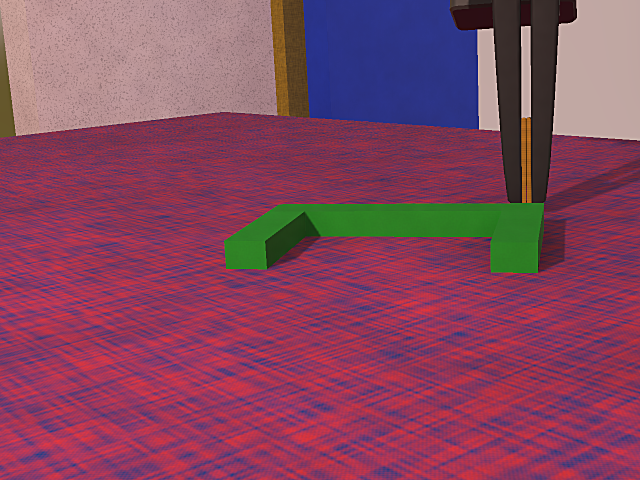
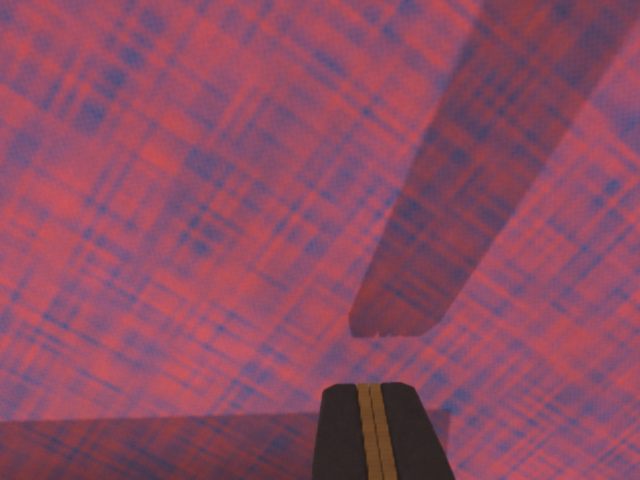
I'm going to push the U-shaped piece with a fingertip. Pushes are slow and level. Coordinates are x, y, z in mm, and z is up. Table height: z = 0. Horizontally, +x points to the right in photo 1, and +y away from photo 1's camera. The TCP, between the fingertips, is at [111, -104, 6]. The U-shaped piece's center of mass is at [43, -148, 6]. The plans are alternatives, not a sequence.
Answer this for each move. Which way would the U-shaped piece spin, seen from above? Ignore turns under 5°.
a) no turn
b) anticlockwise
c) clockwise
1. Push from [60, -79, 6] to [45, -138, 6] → a
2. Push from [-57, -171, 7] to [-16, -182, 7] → b
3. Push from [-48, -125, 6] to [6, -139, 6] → a
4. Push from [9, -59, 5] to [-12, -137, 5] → b
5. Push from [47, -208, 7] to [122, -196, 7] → b
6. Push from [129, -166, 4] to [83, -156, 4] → a
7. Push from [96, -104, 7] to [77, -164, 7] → c
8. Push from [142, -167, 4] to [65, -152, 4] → a
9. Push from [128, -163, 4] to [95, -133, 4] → b
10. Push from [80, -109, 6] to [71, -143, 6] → c
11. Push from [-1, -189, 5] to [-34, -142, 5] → c
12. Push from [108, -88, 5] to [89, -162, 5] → c
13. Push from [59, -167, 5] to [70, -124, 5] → b
